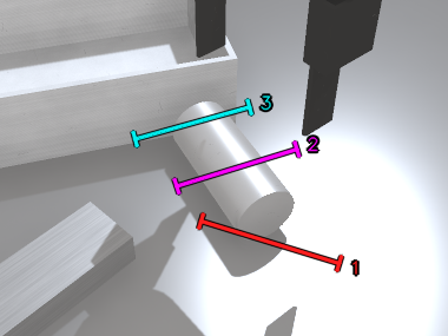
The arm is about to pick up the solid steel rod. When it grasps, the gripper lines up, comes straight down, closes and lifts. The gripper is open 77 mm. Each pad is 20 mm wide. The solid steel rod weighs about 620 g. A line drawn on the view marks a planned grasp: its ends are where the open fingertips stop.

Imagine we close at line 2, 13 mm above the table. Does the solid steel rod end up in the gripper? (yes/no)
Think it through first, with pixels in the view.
Open fingertips: (176, 186) and (296, 149)
Way in: clear.
The fingers overlap it by 23 mm from their tips.
Width at the pads: 35 mm
Once gripped, the pads press on it head-on.
Weight: about 620 g
Center of mass: (230, 167), 3 mm horizontally from the middle of where it's gripped
The pads can hold that.
Answer: yes
